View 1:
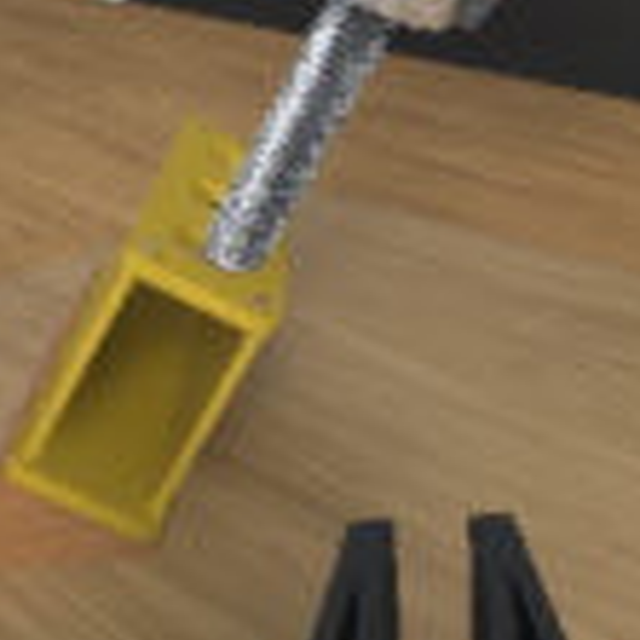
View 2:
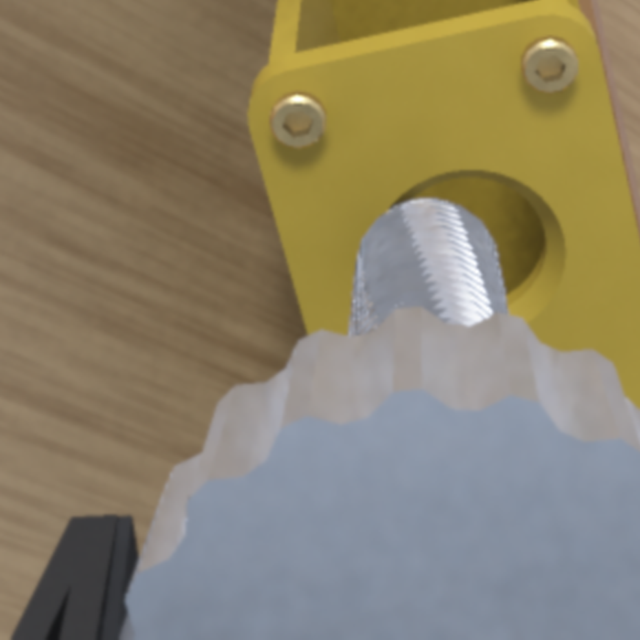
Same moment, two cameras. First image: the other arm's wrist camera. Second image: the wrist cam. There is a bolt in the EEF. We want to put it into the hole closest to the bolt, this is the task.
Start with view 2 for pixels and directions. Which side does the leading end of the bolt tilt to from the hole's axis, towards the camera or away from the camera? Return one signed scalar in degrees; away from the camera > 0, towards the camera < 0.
15
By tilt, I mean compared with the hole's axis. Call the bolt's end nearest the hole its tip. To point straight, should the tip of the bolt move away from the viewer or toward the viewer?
toward
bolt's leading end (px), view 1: (233,252)
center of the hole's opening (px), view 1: (212,249)
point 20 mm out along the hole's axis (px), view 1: (252,178)
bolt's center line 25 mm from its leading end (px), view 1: (276,172)
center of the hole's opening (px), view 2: (469,257)
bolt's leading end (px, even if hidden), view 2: (427,266)
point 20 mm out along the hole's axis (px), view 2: (478,360)
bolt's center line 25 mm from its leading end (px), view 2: (429,337)
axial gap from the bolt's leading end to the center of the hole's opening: 2.1 mm
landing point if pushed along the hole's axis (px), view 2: (426,257)
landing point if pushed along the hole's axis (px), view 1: (229,259)
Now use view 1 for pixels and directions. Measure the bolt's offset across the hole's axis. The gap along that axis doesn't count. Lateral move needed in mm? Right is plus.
-4.7 mm
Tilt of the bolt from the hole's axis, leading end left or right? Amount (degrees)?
1° right
